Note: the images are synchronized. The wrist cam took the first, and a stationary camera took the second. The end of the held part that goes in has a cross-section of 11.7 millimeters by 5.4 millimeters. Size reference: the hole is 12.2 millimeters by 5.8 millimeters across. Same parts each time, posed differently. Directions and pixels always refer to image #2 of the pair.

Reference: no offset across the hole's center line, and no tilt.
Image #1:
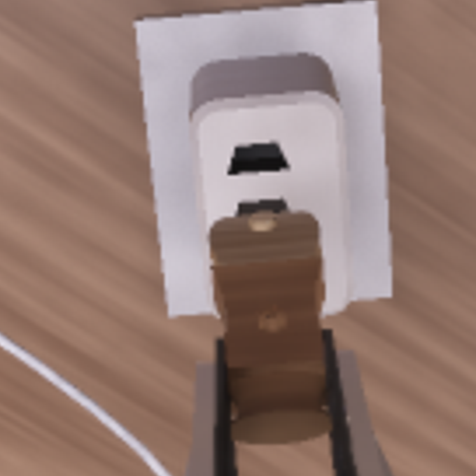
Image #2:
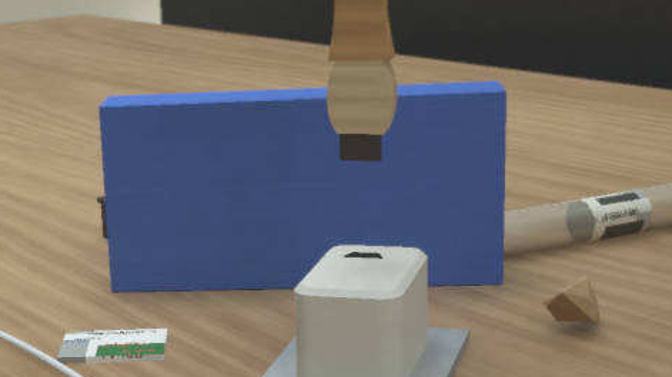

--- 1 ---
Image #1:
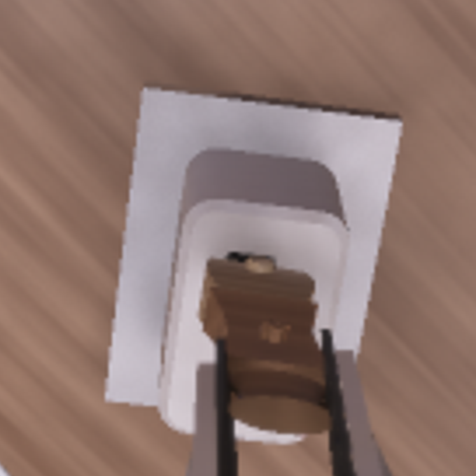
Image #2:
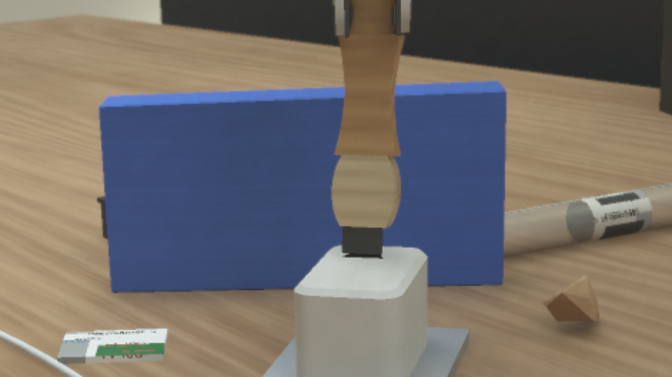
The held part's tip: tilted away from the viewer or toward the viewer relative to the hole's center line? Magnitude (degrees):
toward, 9°

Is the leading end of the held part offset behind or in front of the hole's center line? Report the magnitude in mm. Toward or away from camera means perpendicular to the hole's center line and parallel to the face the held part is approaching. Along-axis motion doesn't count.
behind, 0.1 mm

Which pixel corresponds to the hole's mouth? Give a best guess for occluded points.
(364, 255)

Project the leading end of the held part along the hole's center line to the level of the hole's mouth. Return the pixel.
(364, 255)

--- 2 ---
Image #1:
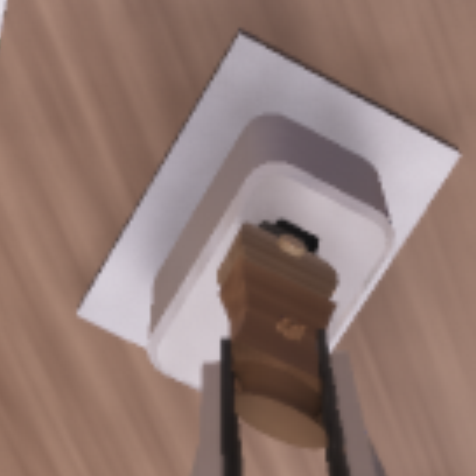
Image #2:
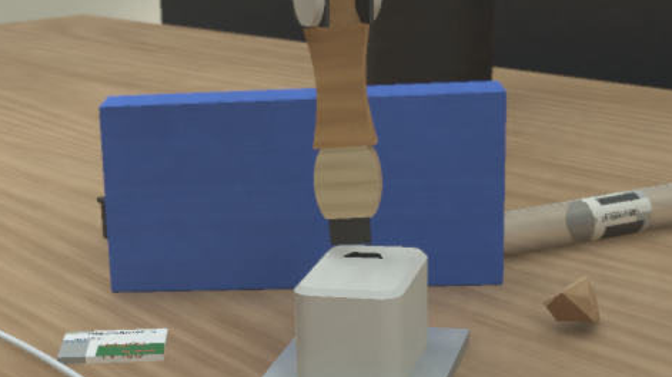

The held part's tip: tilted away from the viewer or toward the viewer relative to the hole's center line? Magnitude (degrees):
toward, 5°

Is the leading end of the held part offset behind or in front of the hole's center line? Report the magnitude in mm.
behind, 0.6 mm

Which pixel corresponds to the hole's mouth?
(364, 255)

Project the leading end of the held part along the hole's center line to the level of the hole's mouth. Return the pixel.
(352, 254)
